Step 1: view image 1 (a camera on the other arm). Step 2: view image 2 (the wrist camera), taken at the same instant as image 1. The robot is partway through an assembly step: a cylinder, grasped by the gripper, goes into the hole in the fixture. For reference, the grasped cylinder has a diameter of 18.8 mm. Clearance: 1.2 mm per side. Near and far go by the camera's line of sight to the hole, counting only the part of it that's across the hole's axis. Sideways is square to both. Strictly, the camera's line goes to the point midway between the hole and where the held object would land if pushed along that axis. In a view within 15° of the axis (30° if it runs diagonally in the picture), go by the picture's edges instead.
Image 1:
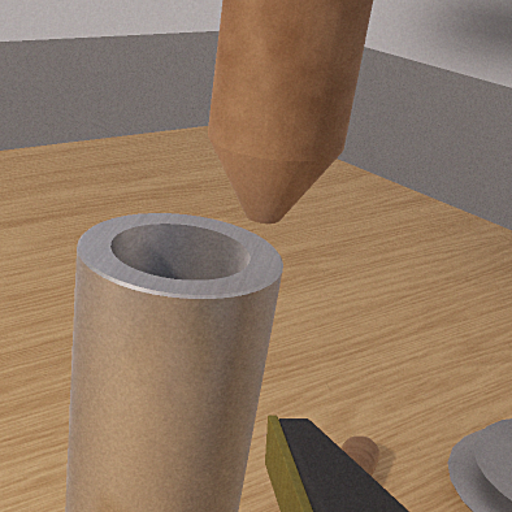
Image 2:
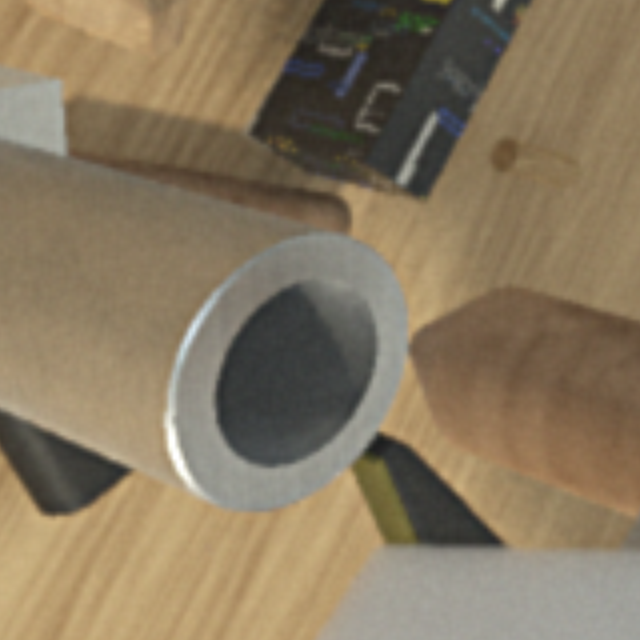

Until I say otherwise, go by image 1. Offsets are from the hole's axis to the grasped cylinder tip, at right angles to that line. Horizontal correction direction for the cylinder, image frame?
left
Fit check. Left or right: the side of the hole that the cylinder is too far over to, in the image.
Right
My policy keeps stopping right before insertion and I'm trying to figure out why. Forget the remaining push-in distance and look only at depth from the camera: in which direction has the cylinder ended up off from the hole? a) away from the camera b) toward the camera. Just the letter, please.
b
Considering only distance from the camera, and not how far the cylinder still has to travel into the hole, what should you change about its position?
Move it farther from the camera
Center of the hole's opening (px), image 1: (180, 250)
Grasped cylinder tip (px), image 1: (263, 217)
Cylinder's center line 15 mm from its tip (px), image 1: (279, 112)
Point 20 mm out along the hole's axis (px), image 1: (195, 116)
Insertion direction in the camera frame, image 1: [-0.07, 0.84, 0.53]
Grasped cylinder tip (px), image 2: (424, 344)
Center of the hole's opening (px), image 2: (301, 372)
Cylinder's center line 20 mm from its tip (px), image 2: (553, 387)
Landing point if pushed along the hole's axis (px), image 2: (383, 330)
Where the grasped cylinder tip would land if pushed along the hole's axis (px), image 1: (256, 261)
